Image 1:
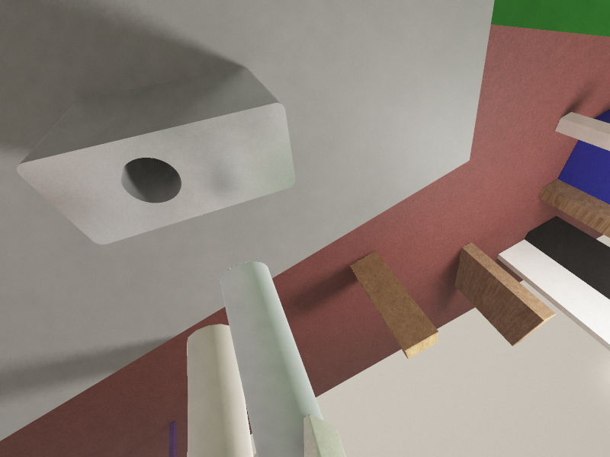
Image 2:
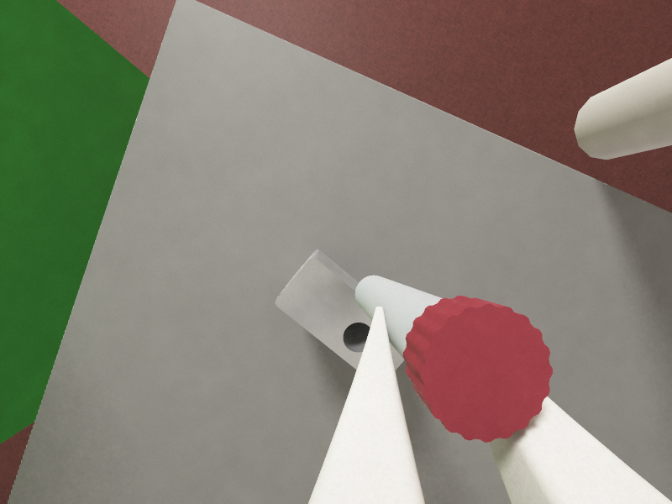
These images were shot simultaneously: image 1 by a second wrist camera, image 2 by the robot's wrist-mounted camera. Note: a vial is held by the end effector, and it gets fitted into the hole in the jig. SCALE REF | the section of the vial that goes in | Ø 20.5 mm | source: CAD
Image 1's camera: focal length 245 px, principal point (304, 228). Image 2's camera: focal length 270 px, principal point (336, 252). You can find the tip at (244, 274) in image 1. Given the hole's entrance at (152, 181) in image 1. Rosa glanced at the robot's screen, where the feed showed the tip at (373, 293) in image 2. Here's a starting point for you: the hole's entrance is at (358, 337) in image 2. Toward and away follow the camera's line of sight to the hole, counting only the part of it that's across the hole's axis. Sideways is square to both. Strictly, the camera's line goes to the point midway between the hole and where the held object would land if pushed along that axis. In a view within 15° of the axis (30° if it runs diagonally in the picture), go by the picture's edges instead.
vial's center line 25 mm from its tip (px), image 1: (260, 330)
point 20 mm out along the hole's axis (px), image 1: (149, 210)
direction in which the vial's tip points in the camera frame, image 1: [-0.38, -0.71, 0.59]
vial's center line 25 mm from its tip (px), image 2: (385, 302)
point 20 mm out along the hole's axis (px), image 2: (362, 350)
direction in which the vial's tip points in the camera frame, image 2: [-0.08, 0.00, 1.00]
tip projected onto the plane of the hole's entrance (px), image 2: (364, 280)
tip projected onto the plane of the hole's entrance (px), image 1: (231, 221)
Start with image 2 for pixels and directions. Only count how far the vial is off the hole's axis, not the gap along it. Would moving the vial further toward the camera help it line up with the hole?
No
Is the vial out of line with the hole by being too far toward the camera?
Yes
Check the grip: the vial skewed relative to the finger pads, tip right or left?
left
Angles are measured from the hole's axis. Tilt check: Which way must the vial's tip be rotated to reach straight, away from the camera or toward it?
The tip must be rotated 4° toward the camera.
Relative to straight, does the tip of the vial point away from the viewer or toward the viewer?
away
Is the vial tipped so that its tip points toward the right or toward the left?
Its tip points toward the left.
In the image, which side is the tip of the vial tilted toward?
Left
